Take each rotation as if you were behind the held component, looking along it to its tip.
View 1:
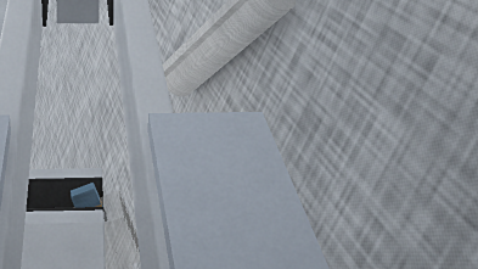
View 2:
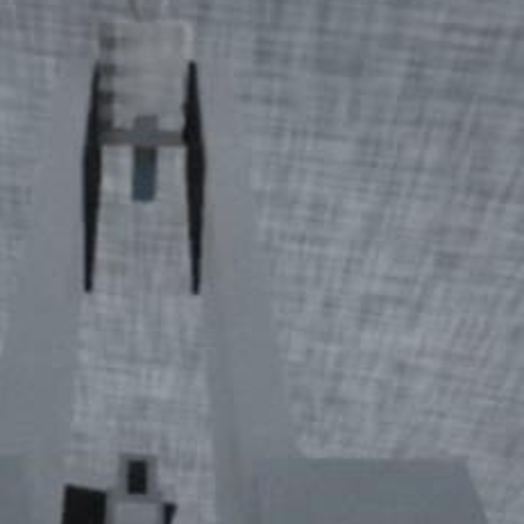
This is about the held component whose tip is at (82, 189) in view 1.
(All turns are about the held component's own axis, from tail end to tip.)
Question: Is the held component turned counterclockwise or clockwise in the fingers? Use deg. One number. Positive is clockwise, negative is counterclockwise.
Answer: 5.1
